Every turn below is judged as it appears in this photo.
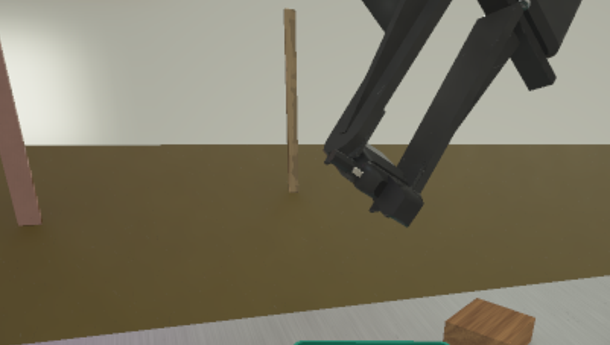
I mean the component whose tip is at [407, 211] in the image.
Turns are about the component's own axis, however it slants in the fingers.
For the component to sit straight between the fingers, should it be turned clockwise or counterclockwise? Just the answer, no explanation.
Clockwise
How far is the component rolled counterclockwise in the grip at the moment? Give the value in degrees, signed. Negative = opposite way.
+15
